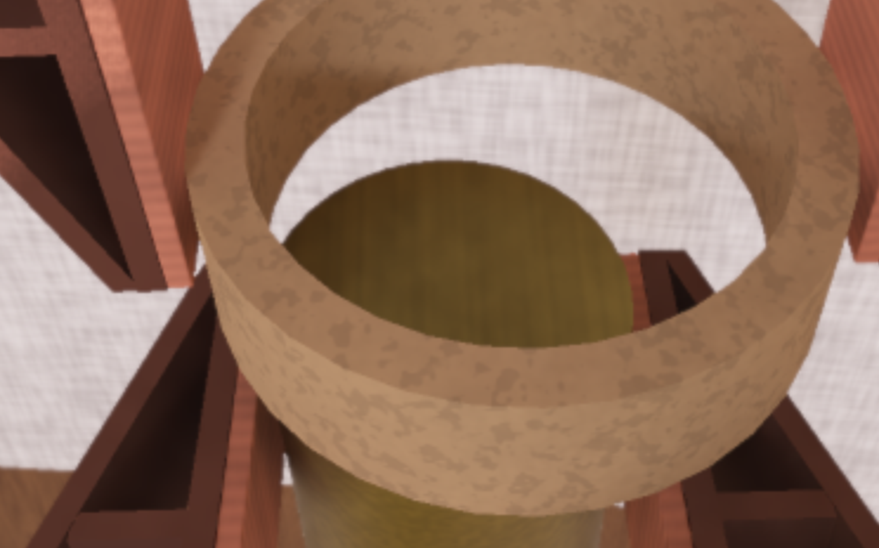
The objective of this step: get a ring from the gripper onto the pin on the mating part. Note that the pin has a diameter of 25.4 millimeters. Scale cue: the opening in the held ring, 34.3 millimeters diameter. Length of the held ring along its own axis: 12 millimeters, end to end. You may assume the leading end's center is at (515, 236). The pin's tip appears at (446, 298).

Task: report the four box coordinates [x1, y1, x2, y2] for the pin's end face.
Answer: [259, 160, 633, 468]
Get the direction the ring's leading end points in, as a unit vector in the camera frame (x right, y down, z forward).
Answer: [0.02, 0.70, 0.71]
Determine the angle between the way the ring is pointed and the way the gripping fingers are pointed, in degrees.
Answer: 0°
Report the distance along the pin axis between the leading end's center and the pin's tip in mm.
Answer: 2 mm
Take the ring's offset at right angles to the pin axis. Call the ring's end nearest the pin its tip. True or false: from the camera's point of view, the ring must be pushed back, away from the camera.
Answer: False
